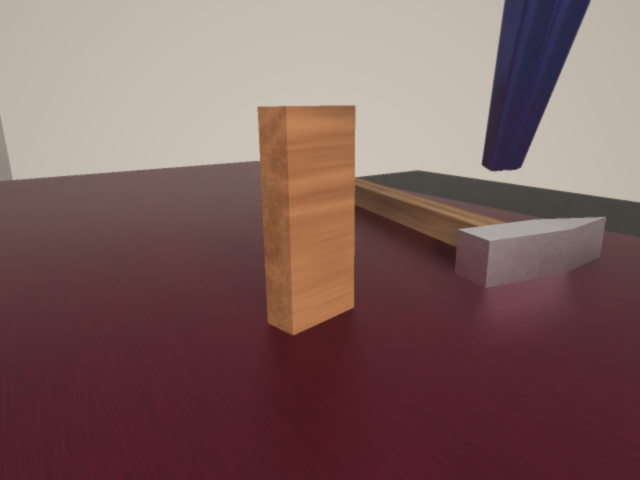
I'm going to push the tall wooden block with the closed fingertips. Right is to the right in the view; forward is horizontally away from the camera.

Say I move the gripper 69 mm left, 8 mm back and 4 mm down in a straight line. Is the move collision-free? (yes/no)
yes
